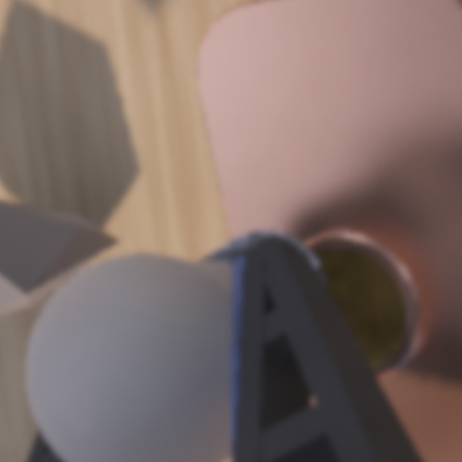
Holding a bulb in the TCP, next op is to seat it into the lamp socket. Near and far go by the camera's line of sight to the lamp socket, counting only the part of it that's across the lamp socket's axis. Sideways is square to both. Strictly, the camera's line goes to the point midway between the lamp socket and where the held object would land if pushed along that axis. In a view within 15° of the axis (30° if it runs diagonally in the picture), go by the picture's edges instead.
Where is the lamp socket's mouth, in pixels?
[346, 308]

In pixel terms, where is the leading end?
[274, 283]

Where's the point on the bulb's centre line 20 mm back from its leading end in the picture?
[190, 340]

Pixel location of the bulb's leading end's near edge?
[315, 255]

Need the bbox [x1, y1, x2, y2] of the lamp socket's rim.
[290, 247, 406, 368]

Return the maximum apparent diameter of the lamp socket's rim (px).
128 px

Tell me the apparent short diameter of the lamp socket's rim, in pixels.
107 px

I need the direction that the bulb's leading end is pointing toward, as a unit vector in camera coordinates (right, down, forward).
[0.55, -0.27, 0.79]

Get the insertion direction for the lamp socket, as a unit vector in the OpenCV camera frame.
[0.59, -0.25, 0.77]

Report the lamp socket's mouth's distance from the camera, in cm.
15.5 cm

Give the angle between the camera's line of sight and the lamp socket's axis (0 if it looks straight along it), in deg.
32 degrees

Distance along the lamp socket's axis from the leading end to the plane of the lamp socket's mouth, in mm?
3.2 mm

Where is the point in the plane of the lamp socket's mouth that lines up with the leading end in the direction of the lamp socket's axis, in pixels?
[286, 275]

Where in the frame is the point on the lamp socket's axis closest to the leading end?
[334, 317]

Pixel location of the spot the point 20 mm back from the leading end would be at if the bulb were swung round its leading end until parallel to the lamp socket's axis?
[181, 337]

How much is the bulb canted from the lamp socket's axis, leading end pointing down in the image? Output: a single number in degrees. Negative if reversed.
-2

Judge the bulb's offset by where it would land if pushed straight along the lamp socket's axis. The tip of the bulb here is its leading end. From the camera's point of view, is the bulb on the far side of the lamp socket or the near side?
The far side

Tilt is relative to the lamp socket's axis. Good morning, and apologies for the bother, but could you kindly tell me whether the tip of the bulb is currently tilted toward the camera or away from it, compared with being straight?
Away

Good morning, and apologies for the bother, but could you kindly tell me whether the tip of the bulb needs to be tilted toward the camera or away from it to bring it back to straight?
Toward
